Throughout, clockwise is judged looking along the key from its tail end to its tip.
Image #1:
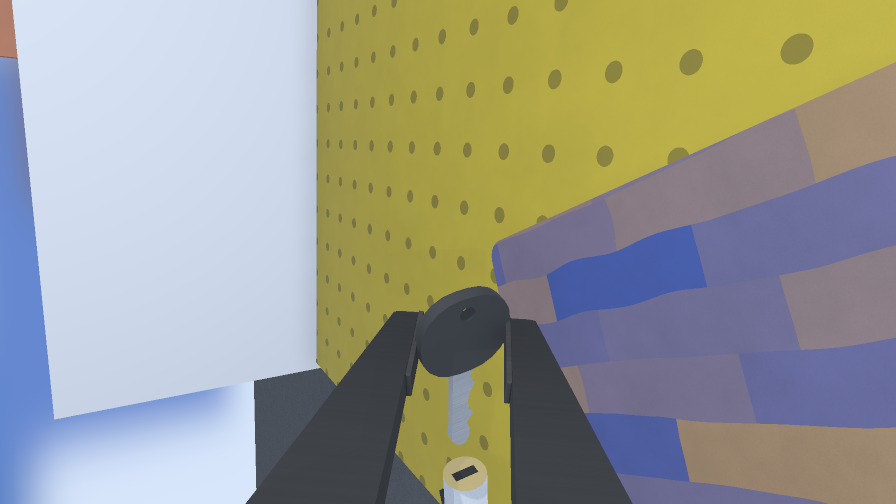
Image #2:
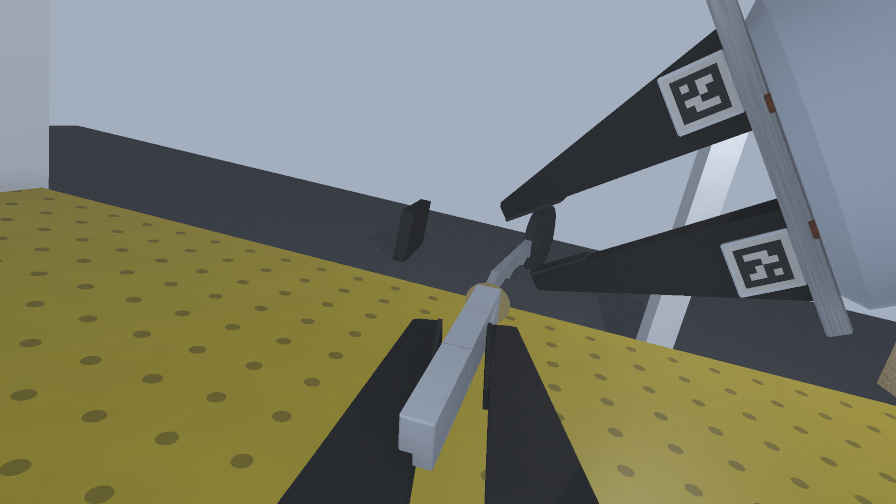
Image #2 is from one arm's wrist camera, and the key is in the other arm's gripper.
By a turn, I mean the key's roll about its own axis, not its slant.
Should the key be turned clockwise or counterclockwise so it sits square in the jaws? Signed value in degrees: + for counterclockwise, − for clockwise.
-31

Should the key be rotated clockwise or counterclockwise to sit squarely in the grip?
clockwise
